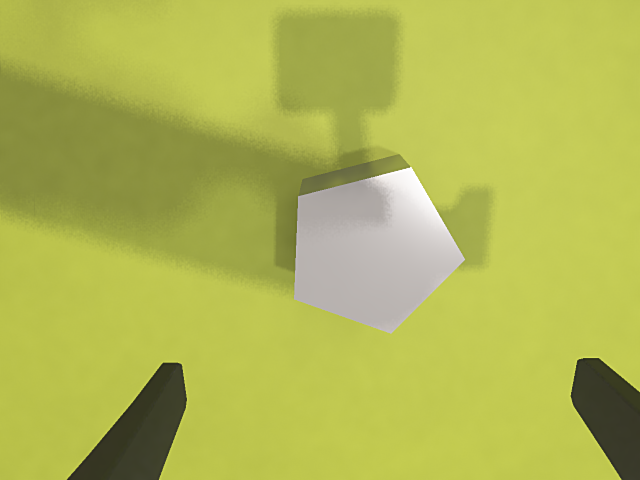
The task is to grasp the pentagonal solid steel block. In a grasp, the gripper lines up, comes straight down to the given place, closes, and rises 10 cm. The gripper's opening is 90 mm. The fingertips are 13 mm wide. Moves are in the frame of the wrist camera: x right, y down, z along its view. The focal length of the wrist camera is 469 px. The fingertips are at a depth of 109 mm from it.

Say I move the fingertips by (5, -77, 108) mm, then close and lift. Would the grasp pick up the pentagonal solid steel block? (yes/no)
no

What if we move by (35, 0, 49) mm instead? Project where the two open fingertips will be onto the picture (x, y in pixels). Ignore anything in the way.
(329, 338) and (599, 335)
